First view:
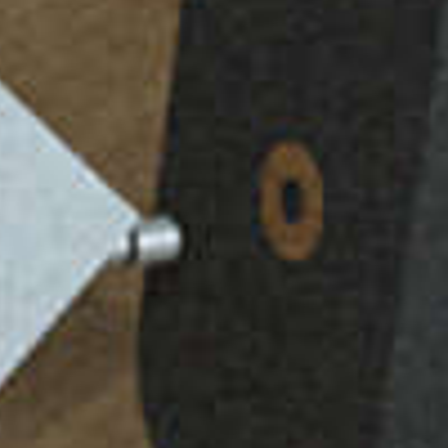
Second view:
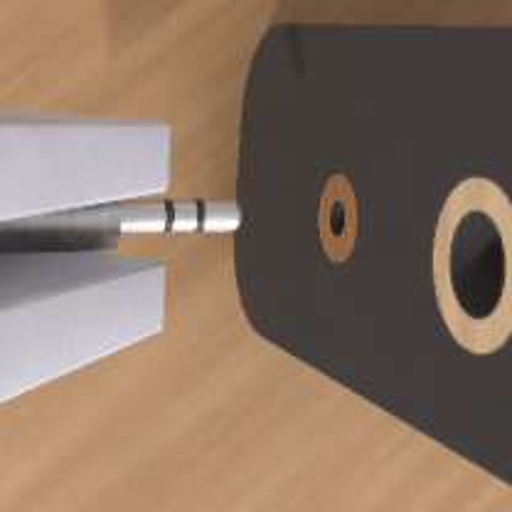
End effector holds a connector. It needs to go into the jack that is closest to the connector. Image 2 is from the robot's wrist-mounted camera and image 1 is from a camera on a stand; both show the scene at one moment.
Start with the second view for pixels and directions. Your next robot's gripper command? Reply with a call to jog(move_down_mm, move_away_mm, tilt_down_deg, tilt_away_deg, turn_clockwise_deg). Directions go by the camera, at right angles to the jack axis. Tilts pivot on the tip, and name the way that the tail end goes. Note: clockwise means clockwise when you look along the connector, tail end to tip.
jog(0.3, -2.4, -2, -2, 0)
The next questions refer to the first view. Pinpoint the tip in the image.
(172, 237)
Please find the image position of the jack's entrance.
(292, 200)
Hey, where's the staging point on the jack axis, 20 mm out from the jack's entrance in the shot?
(79, 216)
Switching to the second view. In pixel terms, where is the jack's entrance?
(337, 218)
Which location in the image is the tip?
(237, 214)
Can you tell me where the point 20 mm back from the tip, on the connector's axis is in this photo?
(57, 217)
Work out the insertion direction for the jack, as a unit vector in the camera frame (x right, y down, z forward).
[0.92, 0.07, 0.38]
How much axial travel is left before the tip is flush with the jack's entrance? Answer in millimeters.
11.1 mm
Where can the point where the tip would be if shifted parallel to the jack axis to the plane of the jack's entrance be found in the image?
(328, 215)
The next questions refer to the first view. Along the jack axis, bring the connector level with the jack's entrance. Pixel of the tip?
(288, 228)
